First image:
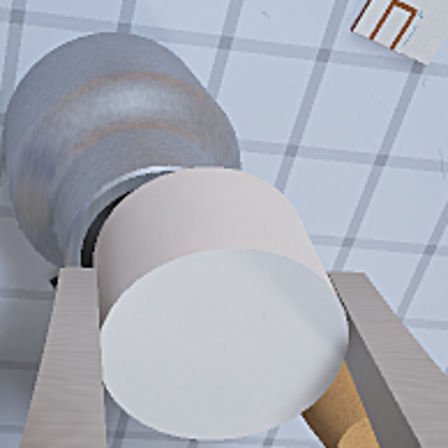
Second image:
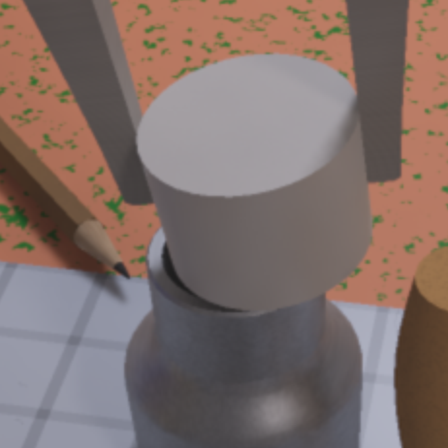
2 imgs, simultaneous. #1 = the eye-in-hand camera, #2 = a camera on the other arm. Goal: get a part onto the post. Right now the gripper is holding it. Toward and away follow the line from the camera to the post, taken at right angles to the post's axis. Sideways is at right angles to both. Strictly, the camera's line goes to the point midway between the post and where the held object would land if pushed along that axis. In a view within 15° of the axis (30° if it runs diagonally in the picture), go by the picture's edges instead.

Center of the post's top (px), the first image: (156, 252)
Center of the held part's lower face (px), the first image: (198, 260)
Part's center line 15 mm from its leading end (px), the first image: (209, 305)
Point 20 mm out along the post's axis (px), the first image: (181, 309)
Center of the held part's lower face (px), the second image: (271, 237)
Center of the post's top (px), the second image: (235, 251)
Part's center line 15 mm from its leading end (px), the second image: (259, 178)
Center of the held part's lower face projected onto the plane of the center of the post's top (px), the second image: (272, 252)
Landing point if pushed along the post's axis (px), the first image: (193, 250)
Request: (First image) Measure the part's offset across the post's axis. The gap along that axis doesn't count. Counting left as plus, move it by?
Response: 7 mm
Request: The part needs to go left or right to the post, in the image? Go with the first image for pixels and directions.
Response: Left
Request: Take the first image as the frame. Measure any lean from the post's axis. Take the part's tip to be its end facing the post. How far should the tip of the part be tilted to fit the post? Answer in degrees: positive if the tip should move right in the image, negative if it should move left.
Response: -7°
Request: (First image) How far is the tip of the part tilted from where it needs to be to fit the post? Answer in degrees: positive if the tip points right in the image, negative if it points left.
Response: +7°
